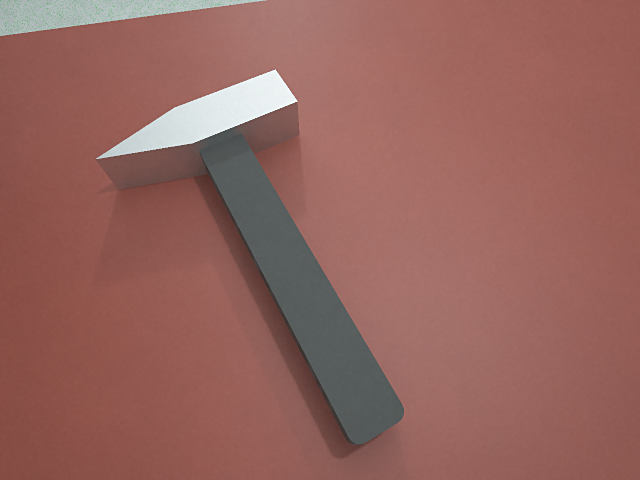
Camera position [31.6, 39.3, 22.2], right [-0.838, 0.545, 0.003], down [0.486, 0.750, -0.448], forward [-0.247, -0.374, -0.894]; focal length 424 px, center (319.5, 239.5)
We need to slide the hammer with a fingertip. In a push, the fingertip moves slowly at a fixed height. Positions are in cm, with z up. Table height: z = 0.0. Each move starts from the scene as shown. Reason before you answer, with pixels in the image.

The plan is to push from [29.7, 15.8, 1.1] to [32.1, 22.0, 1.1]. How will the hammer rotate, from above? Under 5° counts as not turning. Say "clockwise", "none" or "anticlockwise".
Center of mass: [225, 141]
Path: [149, 104] to [153, 184]
Looking along the push, its line passes 4.6 cm right of the center of mass.
Pushing on the right turns it counterclockwise.
Answer: anticlockwise

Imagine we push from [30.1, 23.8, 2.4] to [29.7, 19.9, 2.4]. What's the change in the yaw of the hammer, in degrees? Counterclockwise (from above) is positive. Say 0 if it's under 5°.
Center of mass: [225, 141]
Path: [191, 178] to [169, 130]
Looking along the push, its line passes 2.8 cm left of the center of mass.
Pushing on the left turns it clockwise.
Answer: -24
